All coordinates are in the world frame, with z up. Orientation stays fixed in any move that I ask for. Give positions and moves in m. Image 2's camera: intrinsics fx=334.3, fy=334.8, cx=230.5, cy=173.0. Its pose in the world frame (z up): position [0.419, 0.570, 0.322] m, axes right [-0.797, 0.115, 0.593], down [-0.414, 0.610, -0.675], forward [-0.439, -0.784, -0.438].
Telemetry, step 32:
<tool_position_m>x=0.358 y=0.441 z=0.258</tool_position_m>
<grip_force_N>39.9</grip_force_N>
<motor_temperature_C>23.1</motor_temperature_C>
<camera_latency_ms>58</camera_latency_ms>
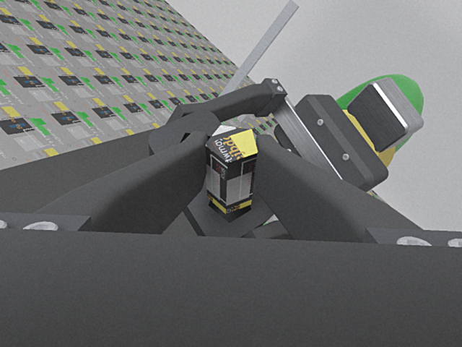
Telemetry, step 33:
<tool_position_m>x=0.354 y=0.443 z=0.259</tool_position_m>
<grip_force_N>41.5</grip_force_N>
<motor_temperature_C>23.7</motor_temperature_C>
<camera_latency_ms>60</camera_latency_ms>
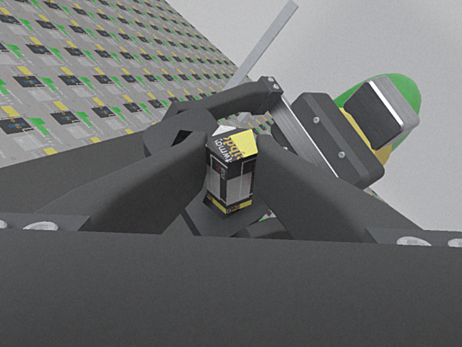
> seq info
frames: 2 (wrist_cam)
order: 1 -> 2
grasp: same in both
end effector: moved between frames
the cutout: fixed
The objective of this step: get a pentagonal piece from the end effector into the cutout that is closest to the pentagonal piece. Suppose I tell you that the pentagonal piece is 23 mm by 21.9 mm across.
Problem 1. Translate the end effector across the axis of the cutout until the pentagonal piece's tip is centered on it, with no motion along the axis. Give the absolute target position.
x=0.356 y=0.443 z=0.258
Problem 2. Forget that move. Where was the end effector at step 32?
x=0.358 y=0.441 z=0.258
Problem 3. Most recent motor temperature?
23.7 C
